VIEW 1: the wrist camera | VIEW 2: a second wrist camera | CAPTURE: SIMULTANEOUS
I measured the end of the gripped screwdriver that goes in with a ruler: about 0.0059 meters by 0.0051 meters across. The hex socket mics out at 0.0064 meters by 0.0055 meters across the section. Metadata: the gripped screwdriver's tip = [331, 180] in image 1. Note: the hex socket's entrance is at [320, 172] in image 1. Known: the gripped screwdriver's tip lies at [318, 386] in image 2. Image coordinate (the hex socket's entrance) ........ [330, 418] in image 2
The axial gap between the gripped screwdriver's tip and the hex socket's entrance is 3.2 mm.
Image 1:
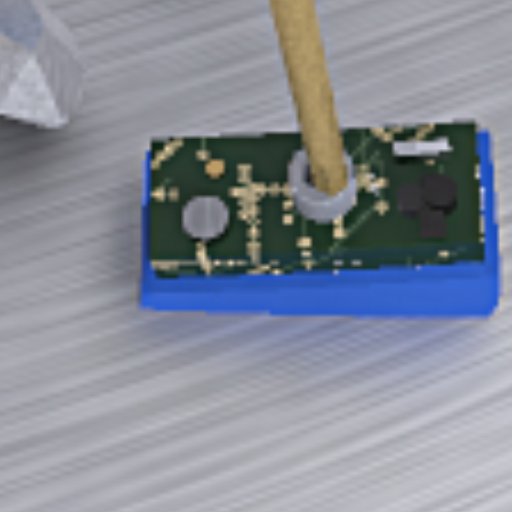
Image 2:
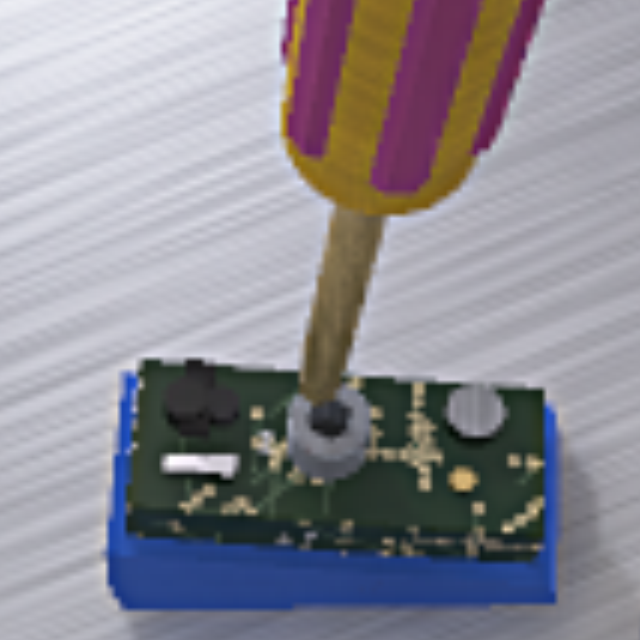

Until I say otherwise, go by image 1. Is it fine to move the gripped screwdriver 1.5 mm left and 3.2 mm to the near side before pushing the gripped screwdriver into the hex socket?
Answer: No. That move goes the wrong way. Tilt the gripped screwdriver's rear end 5.1° to the near side, pivoting on its leading end. Shift the gripped screwdriver 1.5 mm left and 3.2 mm to the far side. Then guide it straight in.
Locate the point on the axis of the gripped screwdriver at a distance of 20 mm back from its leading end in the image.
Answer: [317, 118]
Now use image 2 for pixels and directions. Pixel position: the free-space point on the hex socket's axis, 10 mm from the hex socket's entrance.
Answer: [335, 385]
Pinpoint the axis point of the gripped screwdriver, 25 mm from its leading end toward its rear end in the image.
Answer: [335, 314]
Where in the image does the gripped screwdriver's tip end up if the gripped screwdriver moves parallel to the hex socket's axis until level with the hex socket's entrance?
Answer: [316, 396]
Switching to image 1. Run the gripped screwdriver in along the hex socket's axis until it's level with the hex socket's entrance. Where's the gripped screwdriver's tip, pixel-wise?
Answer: [333, 188]
